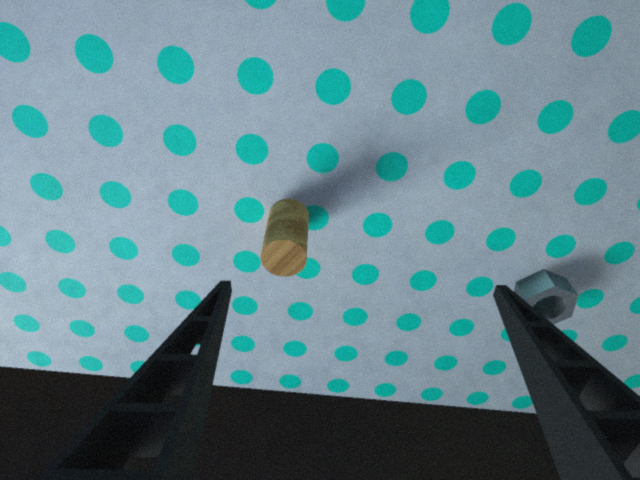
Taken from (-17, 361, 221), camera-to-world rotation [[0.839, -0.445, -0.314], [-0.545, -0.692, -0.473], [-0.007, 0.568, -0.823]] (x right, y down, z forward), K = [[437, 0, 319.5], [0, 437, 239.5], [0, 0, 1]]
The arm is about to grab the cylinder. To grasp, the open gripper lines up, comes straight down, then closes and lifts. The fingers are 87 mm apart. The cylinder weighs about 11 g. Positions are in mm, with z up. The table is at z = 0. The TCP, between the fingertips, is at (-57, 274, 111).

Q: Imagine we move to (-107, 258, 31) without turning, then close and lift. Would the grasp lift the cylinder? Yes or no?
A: Yes
